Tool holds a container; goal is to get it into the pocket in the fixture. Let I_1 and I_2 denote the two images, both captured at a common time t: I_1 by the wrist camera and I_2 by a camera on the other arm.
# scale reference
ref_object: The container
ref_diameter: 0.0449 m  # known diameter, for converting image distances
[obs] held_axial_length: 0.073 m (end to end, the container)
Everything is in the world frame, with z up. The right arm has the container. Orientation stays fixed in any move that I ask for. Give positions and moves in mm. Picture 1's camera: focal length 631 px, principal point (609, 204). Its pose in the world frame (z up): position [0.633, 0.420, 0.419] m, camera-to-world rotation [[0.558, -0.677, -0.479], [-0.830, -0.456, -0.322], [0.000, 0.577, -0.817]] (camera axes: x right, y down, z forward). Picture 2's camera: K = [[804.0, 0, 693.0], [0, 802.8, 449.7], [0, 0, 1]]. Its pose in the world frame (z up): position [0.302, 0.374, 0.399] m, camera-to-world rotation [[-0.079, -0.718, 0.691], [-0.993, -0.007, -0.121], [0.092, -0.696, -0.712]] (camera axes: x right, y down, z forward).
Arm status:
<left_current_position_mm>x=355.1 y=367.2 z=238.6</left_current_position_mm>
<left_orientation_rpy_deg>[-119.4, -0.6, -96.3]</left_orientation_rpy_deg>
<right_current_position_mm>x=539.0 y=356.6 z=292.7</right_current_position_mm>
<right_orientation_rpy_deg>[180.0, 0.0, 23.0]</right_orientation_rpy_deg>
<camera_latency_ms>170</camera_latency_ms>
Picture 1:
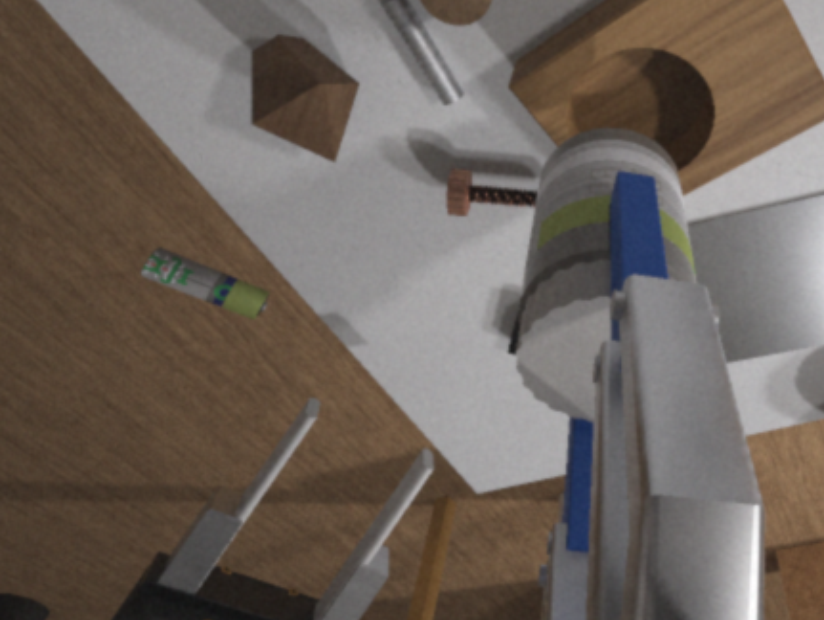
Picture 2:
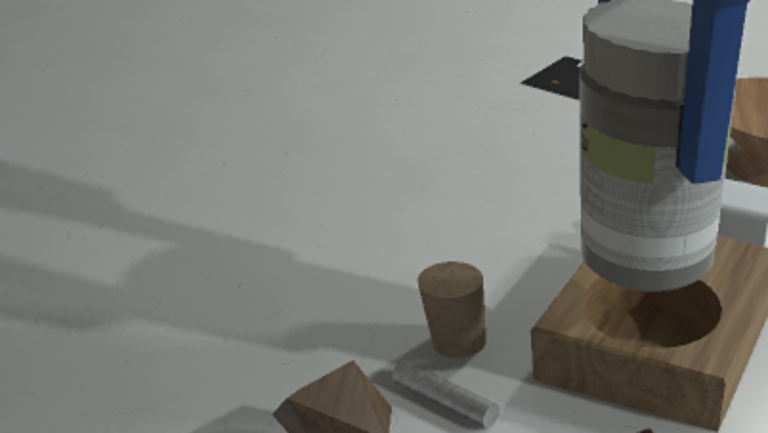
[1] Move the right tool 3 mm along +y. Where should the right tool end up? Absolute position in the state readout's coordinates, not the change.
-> x=539.0 y=359.6 z=292.7

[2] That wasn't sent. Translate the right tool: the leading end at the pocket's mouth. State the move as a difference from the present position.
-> x=13.6 y=-3.9 z=-29.3

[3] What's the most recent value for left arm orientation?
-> [-119.4, -0.6, -96.3]
